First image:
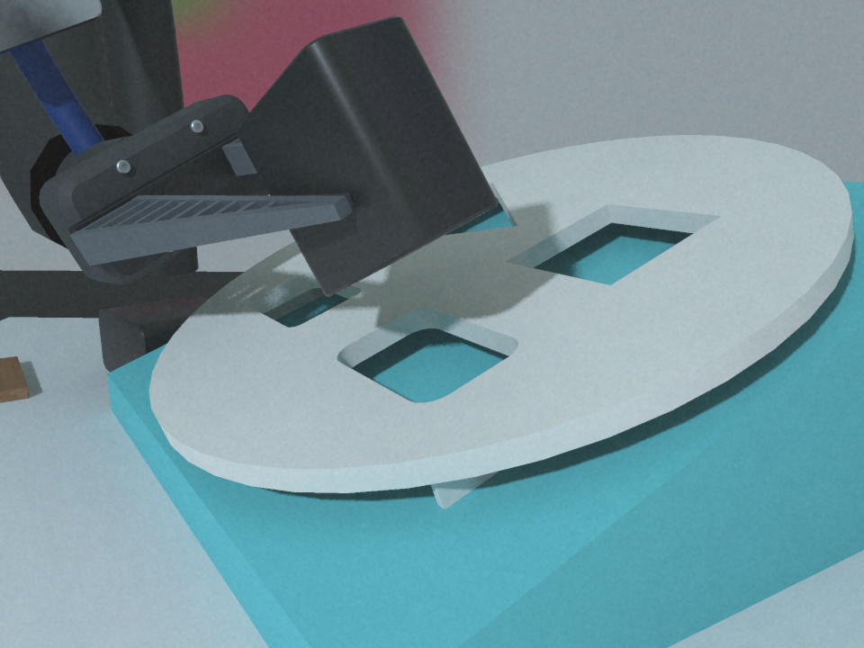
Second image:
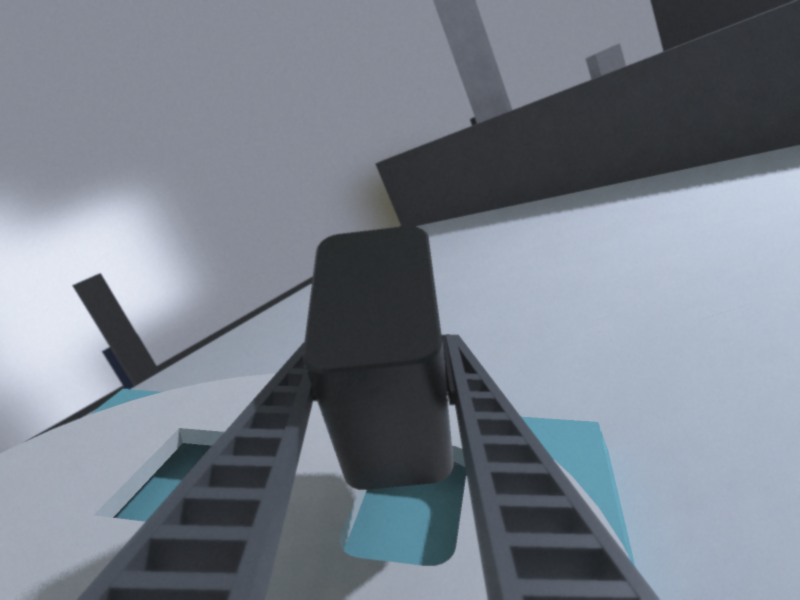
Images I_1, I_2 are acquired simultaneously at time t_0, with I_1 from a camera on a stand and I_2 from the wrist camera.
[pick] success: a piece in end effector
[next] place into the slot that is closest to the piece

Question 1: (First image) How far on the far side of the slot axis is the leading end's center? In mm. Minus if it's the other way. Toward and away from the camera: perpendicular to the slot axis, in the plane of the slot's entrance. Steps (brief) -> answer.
The first image: leading end at (408, 254), slot at (422, 350)
The second image: leading end at (396, 411), slot at (409, 494)
Let g be the gap along the axis, d the offset away from the first image's camera, and s the offset to the right in the first image
s ≈ 5.4 mm
In the first image it looks 27.0 mm out along the axis: 0.9 g + 0.43 d - 0.01 s = 27.0
In the second image it looks 26.6 mm out along the axis: 0.76 g - 0.51 d + 0.41 s = 26.6
Solving: g = 30.9 mm, d = -1.8 mm
=> -1.8

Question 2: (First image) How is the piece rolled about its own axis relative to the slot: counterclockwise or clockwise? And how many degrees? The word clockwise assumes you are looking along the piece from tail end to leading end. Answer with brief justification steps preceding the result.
Across its leading end, its midline runs from (366, 276) to (447, 233)
Matched to the slot, that would run from (361, 279) to (453, 230)
So it's rolled about 12° counterclockwise
=> 12 degrees counterclockwise

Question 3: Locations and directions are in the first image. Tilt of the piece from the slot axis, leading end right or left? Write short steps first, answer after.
Leading end at (408, 254)
50 mm back along its center line: (323, 95)
If it were straight, that would be at (349, 78)
The difference has a component of 29.8 px left
At about 3.73 px/mm, that's 29.8 / 3.73 = 8.0 mm
Its tail end leans asin(8.0 / 50) = 9° that way, so its leading end points right
=> right

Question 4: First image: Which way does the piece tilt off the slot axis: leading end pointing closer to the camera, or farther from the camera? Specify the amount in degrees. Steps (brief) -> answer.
If it were straight, the piece would be seen about 72° from end-on
It's seen about 91° from end-on
Its tail end leans 91 - 72 = 19° farther from the camera, so its leading end points closer to the camera
=> 19 degrees closer
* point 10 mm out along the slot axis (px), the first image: (412, 321)
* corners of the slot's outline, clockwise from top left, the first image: (328, 356), (419, 304), (530, 343), (424, 409)
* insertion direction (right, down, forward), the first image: [0.30, 0.86, 0.41]
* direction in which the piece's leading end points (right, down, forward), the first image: [0.47, 0.88, 0.09]
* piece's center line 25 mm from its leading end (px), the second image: (386, 362)
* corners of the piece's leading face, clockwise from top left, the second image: (350, 356), (436, 346), (453, 480), (345, 490)
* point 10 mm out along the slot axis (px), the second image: (408, 470)
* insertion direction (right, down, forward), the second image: [0.05, 0.93, 0.36]
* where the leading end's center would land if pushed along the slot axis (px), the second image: (400, 485)
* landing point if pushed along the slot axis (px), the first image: (440, 346)

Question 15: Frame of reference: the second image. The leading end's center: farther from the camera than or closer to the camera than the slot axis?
farther

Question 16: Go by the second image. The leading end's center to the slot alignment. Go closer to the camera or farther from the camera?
closer
